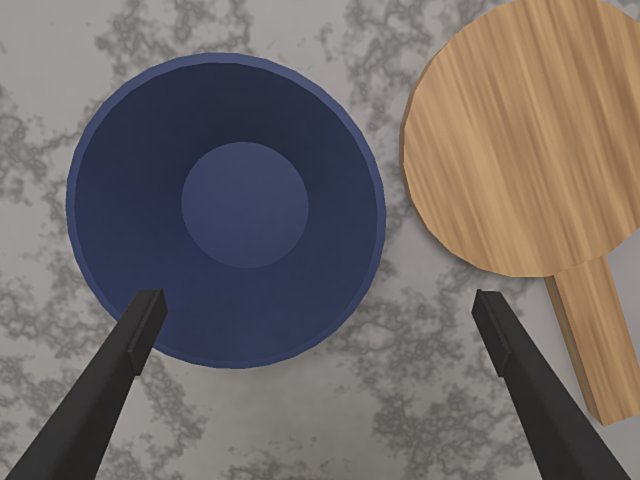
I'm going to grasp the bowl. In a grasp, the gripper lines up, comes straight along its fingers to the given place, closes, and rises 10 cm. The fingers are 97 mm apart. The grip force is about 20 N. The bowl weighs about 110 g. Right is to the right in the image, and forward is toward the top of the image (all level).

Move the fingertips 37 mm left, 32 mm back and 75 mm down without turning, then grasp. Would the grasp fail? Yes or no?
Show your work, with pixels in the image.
Open fingertips: (146, 309) and (342, 310)
Their height above the table: 14 mm
Way in: clear.
The fingers overlap it by 37 mm from their tips.
They meet a corner or a slope.
That's too steep for friction to hold.
Answer: Yes

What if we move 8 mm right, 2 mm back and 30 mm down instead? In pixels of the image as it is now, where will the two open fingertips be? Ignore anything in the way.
(212, 276) and (466, 278)

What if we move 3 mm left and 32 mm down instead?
(185, 270) and (437, 271)

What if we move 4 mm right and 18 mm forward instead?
(175, 243) and (492, 244)

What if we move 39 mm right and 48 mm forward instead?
(285, 142) and (618, 143)

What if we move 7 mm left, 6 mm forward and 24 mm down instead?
(168, 262) and (434, 263)

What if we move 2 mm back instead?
(166, 304) and (473, 305)

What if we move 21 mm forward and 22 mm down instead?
(181, 220) and (455, 221)
